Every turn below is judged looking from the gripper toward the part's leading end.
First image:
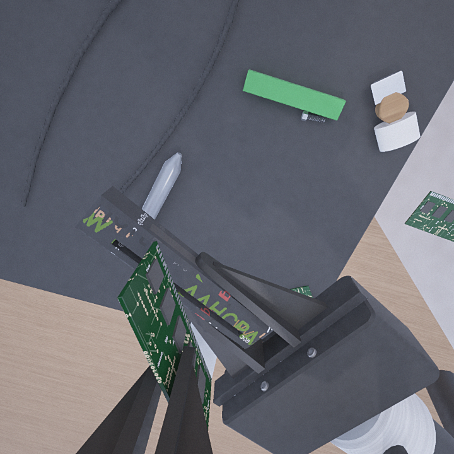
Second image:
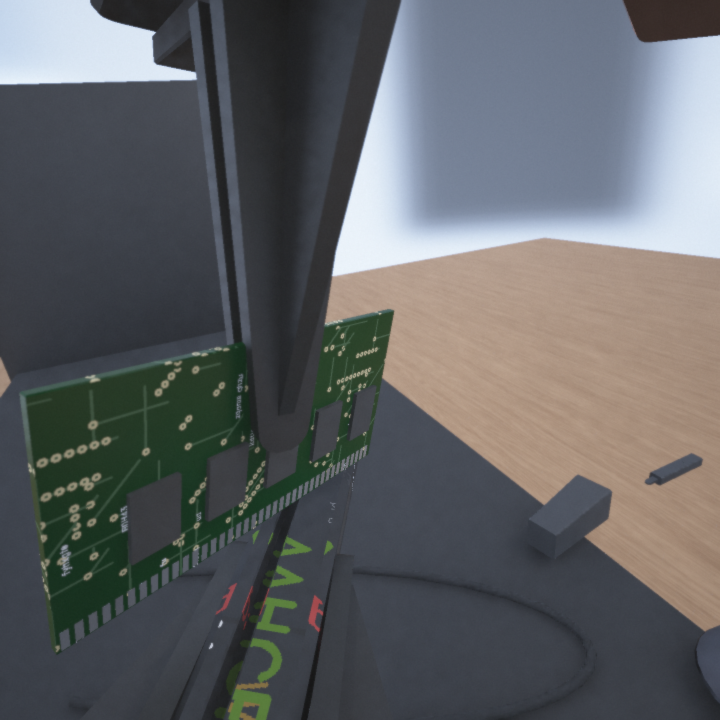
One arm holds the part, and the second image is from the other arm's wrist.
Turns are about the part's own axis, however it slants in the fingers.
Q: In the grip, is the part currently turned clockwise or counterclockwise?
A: Counterclockwise
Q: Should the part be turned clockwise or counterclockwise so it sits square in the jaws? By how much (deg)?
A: Clockwise, 22°
